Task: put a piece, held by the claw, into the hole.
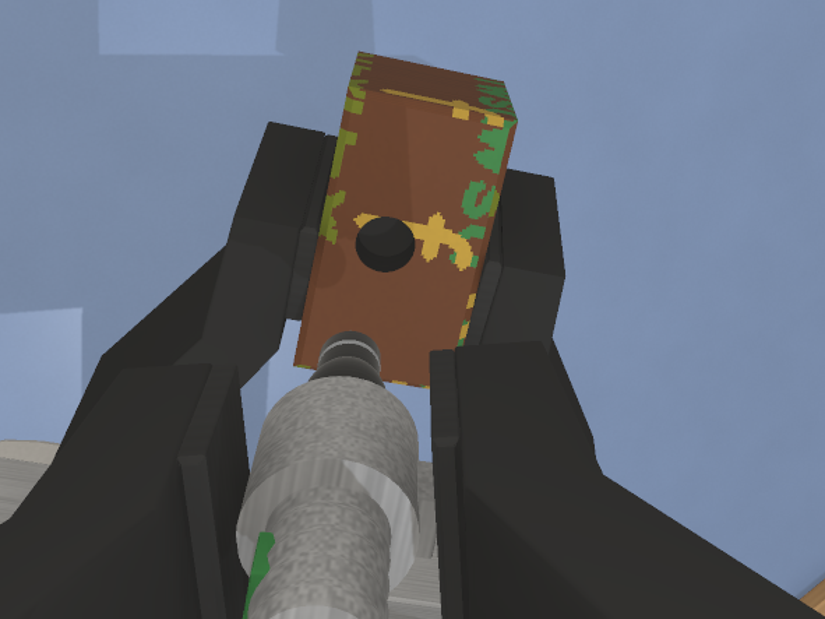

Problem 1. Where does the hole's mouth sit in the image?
(385, 244)
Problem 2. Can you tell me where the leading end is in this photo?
(350, 353)
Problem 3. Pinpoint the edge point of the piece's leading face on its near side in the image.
(353, 330)
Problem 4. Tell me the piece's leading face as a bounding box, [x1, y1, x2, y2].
[325, 330, 375, 375]
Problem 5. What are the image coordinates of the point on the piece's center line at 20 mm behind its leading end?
(337, 458)
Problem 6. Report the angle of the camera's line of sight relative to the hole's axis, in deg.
22
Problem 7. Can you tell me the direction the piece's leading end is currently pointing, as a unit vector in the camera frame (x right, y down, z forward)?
[-0.08, -0.28, 0.96]
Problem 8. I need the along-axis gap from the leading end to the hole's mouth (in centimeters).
1.06
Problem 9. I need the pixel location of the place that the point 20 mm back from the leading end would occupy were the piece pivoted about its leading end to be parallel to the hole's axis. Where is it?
(337, 455)
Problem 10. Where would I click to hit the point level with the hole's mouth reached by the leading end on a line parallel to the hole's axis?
(356, 311)
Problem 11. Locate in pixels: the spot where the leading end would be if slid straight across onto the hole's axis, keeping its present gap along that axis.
(382, 280)
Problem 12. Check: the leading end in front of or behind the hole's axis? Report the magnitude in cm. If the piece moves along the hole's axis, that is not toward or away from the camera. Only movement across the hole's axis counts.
0.92 cm behind
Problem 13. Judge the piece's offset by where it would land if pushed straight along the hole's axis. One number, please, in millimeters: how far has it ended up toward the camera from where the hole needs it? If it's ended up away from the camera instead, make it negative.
-9.2 mm
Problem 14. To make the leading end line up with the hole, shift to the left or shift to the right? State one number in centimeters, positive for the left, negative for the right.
-0.26
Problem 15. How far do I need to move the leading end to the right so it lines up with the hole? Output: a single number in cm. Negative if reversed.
0.26
